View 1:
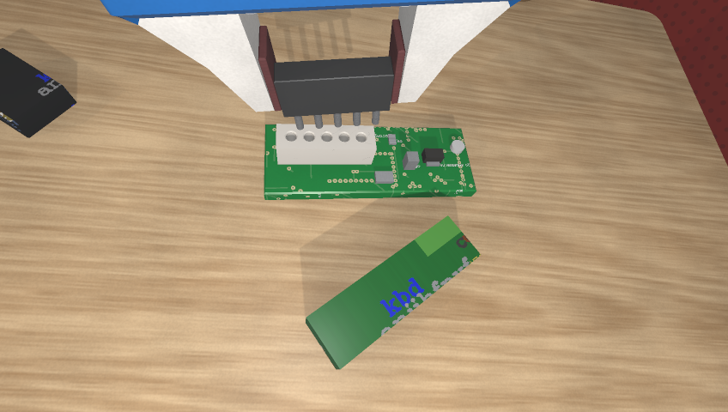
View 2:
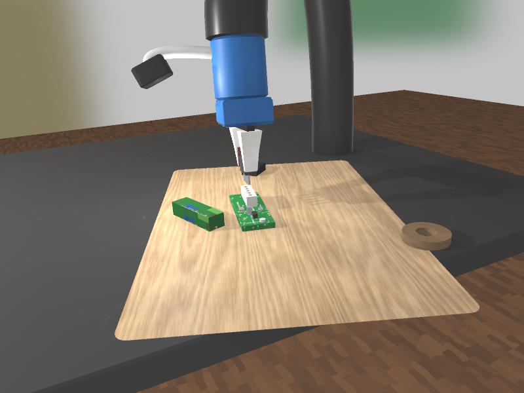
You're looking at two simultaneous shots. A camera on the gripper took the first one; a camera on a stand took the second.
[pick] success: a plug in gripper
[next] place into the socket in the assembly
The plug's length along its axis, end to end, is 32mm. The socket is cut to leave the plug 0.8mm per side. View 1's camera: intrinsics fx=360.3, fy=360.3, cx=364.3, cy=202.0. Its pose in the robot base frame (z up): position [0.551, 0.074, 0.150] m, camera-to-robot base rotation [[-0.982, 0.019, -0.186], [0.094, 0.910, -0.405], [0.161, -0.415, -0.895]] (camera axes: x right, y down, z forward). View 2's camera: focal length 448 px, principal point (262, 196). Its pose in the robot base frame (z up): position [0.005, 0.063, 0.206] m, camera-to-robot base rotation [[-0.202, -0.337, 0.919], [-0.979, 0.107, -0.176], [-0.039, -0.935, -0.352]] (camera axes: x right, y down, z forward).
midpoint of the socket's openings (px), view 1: (326, 136)
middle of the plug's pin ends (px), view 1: (338, 124)
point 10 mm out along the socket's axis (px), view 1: (328, 123)
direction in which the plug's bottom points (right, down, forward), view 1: [-0.02, 0.41, 0.91]
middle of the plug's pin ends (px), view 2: (246, 182)
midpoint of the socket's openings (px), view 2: (248, 190)
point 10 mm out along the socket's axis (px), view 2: (248, 183)
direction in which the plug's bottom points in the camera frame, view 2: [0.07, 0.97, 0.22]
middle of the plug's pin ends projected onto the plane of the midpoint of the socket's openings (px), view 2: (247, 191)
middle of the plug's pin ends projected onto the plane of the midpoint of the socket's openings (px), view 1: (335, 140)
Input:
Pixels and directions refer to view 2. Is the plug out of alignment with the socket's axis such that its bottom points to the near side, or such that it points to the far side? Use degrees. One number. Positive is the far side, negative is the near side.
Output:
-8
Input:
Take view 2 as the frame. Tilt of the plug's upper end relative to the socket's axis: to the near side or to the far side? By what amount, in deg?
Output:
8° to the far side
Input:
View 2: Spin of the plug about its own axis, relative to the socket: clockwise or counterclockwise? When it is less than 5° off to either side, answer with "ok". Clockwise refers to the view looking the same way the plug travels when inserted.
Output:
ok
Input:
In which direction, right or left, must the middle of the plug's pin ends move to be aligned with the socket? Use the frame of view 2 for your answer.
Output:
right
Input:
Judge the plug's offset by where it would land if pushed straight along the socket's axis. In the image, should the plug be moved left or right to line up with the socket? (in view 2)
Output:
Right
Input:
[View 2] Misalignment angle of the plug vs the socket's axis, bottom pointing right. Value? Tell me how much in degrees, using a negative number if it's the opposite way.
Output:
1
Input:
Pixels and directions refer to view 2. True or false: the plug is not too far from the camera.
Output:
True
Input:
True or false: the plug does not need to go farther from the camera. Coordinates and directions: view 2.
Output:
False
